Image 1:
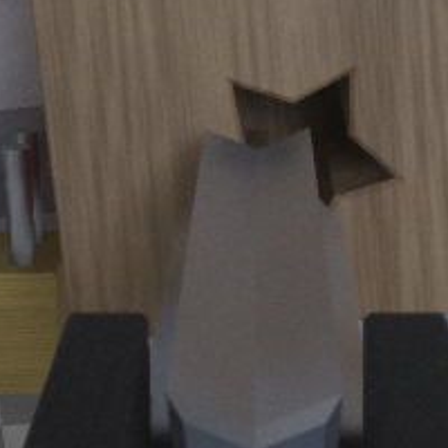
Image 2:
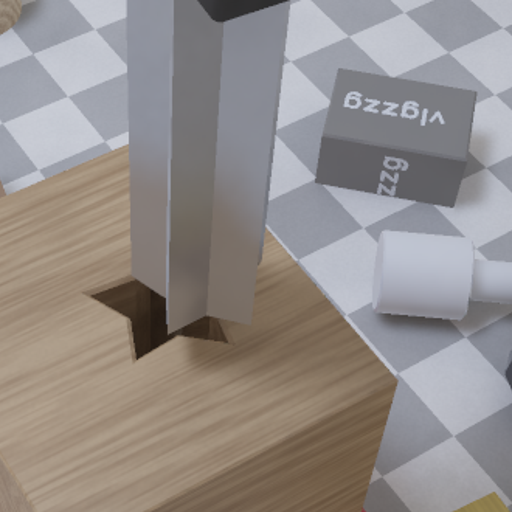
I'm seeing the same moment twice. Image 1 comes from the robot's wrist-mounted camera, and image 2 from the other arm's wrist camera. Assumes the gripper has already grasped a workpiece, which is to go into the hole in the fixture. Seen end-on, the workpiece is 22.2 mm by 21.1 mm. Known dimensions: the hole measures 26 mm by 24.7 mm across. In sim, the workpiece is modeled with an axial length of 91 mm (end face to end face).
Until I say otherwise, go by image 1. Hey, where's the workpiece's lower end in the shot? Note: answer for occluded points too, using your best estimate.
[258, 194]

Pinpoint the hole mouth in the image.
[298, 157]

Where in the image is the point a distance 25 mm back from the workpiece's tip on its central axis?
[257, 251]

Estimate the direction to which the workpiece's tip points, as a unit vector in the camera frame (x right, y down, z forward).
[0.05, -0.18, 0.98]

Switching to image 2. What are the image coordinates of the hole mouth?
[167, 298]

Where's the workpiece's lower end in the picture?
[200, 289]

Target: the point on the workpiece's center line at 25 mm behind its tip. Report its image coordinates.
[205, 185]

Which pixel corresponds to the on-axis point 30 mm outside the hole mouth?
[169, 177]

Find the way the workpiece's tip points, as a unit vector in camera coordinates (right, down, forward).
[-0.01, 0.57, 0.82]

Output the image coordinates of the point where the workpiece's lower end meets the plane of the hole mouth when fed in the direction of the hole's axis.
[198, 315]

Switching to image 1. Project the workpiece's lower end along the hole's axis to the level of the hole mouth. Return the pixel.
[258, 180]

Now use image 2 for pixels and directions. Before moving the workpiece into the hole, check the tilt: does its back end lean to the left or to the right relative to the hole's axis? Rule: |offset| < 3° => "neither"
neither

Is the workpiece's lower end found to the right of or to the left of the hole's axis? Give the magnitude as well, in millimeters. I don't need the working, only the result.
5.4 mm right

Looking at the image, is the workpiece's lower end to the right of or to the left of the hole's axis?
Right

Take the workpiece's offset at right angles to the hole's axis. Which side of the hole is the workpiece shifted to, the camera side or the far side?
The camera side, 3.3 mm.

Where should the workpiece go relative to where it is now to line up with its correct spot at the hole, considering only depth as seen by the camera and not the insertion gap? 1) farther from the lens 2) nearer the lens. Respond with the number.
1

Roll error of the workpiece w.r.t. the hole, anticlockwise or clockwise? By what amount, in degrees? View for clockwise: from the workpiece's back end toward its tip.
5° clockwise

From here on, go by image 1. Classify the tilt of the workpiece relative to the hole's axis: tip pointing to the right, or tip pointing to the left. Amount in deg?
0°
